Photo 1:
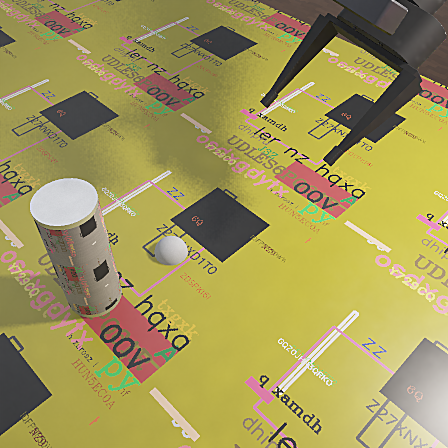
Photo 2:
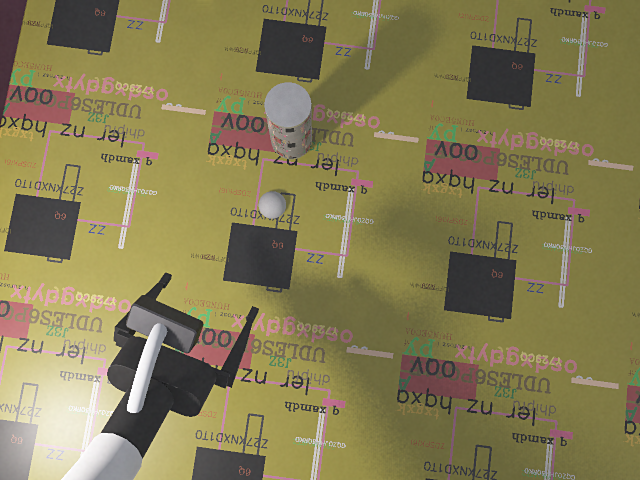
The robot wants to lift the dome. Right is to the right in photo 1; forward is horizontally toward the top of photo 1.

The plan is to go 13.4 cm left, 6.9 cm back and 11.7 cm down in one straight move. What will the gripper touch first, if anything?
The table
